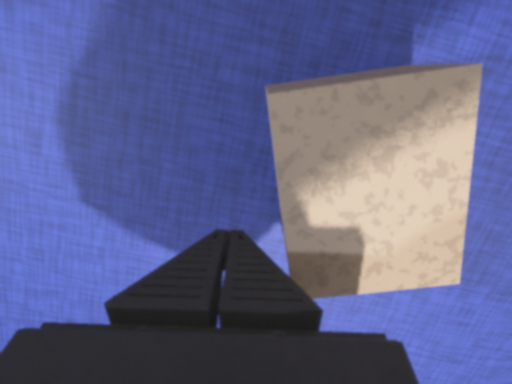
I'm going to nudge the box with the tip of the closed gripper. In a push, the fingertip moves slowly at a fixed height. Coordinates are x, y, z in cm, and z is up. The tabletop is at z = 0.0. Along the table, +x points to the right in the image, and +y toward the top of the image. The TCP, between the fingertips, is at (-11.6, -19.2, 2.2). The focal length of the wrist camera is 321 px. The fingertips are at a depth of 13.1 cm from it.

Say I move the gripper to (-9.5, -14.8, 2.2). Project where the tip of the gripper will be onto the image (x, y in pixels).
(283, 129)

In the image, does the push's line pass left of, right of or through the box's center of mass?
Left of it

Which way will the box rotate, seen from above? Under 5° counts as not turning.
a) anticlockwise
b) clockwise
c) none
b
